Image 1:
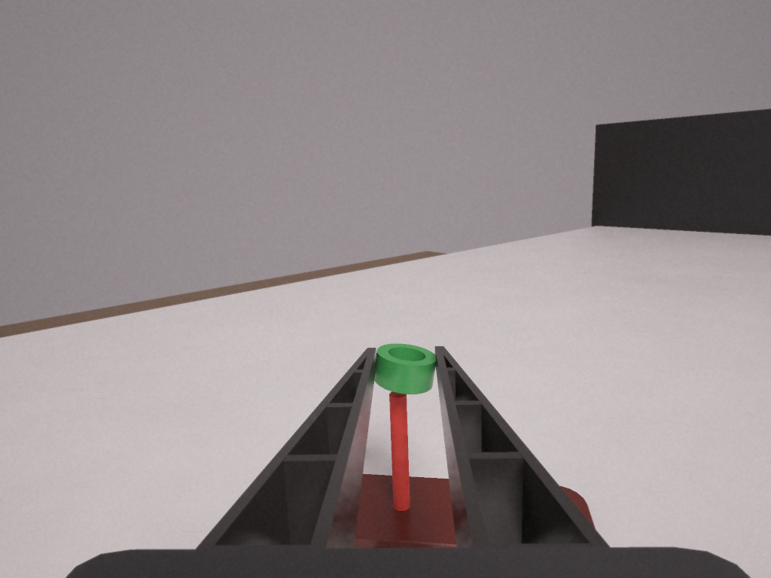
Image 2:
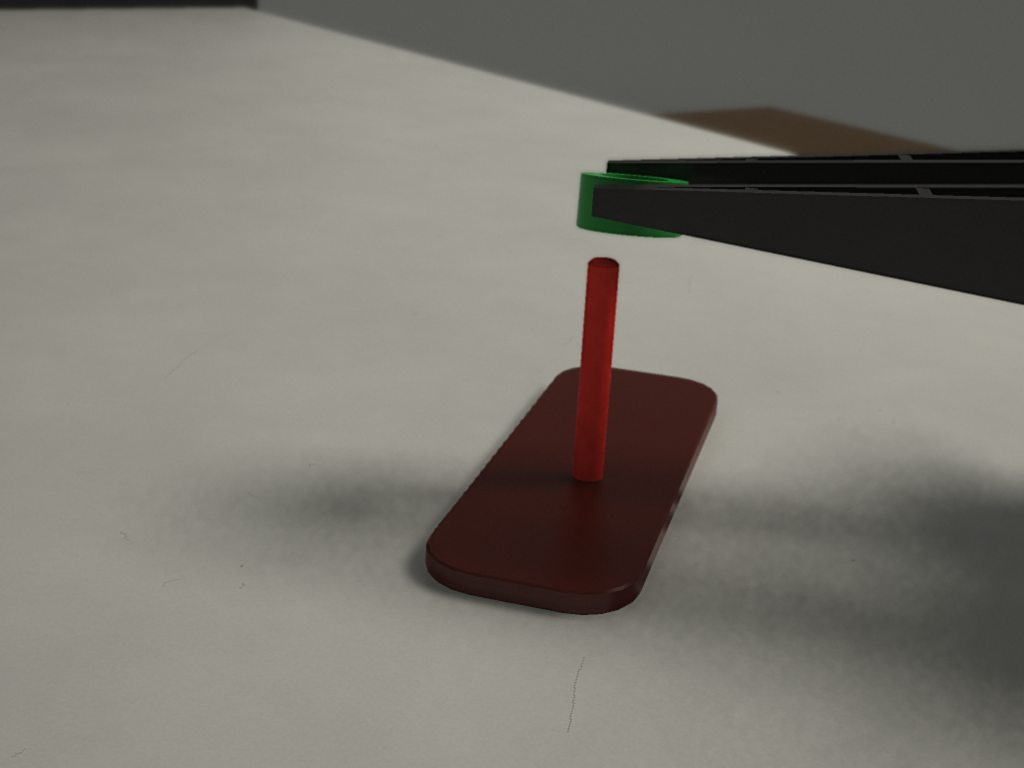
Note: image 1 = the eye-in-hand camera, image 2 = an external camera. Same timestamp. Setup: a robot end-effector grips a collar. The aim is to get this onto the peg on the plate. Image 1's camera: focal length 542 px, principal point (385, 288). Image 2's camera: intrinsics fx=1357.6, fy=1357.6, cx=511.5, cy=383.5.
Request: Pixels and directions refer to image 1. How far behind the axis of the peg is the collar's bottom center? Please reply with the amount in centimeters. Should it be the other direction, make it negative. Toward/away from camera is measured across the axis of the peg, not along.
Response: -0.42
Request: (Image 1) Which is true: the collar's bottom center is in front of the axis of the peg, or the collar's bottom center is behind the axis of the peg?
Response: in front
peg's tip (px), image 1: (397, 392)
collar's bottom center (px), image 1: (403, 381)
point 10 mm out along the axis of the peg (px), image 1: (396, 365)
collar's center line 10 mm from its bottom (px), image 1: (406, 354)
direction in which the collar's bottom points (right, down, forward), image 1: [-0.12, 0.97, 0.23]
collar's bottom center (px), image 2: (628, 231)
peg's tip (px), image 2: (604, 260)
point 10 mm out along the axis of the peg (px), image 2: (607, 208)
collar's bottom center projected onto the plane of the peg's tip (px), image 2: (626, 259)
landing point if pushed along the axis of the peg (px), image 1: (403, 396)
